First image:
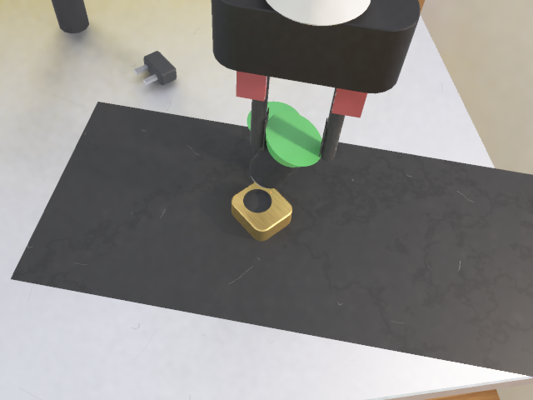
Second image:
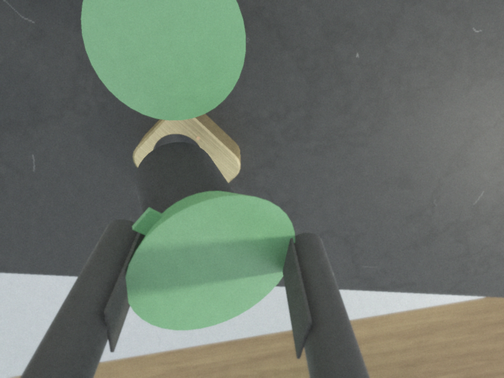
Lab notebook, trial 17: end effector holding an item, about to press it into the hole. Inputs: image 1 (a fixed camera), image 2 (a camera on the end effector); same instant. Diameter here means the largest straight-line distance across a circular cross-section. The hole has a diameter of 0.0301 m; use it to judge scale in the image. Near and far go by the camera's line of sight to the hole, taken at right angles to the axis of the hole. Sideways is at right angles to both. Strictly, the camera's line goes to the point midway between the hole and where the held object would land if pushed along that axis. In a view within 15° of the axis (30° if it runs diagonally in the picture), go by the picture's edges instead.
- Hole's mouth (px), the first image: (257, 200)
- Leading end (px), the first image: (263, 175)
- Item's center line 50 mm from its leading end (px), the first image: (285, 149)
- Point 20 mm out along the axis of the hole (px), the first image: (258, 189)
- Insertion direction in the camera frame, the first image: [-0.06, 0.56, 0.83]
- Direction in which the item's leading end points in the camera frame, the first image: [-0.41, 0.44, 0.80]
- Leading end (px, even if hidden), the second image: (173, 170)
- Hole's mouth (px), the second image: (178, 157)
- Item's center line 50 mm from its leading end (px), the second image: (201, 233)
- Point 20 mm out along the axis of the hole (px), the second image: (172, 173)
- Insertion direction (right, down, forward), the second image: [-0.04, -0.51, 0.86]
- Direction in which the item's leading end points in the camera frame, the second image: [-0.40, -0.51, 0.76]
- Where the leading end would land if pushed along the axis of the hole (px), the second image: (183, 144)
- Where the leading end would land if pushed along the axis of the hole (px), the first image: (261, 194)

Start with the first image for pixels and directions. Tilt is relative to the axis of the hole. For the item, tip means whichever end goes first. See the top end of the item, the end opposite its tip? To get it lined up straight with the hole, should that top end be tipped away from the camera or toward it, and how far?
Away from the camera, 3 degrees.

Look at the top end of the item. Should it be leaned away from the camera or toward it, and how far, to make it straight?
Away from the camera, 3 degrees

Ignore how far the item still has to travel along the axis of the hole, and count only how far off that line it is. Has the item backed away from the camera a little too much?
Yes

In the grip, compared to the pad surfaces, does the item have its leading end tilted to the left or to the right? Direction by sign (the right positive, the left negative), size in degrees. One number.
-22

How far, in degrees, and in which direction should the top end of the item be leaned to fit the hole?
21° to the left

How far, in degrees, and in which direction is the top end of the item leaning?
21° to the right
